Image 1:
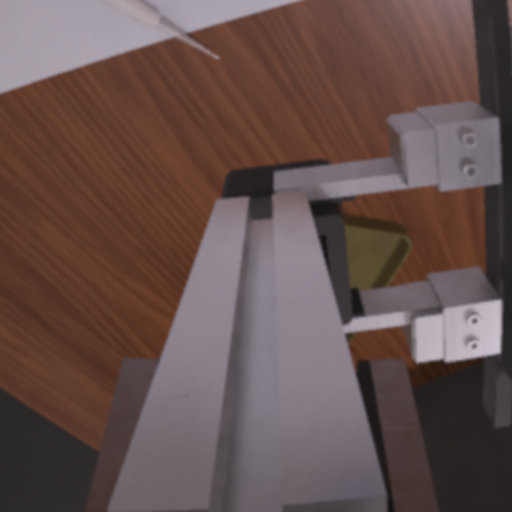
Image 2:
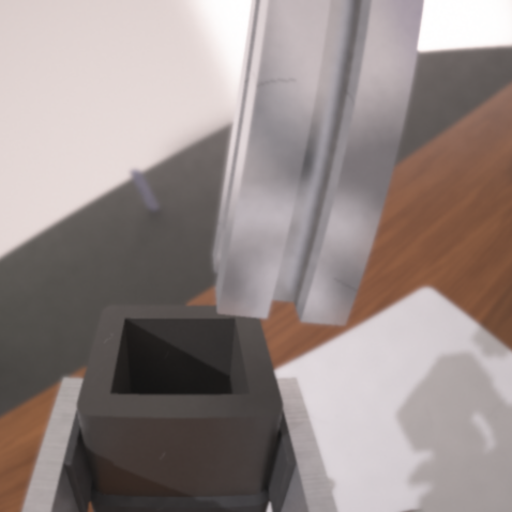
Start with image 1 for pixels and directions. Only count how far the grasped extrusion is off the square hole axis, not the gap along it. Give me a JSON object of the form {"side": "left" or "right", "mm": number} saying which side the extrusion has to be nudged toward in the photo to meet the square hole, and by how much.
{"side": "right", "mm": 5.2}

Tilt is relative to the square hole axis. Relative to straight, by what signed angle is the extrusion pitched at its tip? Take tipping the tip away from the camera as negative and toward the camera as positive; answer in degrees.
-7°

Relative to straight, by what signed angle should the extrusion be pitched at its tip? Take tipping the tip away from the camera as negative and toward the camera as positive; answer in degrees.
+7°

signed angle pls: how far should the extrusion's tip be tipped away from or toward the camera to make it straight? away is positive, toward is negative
-7°

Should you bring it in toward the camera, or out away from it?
Out away from it

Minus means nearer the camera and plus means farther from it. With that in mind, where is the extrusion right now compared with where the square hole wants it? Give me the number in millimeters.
-15.2 mm

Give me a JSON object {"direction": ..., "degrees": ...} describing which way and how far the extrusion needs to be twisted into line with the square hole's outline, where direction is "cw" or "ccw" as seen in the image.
{"direction": "ccw", "degrees": 2}

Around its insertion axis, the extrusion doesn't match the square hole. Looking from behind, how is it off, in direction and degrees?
Clockwise by 2°

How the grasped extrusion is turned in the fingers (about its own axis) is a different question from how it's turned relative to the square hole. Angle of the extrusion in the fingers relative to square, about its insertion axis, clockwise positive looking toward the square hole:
-6°

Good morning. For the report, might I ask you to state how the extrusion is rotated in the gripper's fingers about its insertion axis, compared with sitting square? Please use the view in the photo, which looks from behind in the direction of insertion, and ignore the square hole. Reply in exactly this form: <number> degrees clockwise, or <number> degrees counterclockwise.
6 degrees counterclockwise
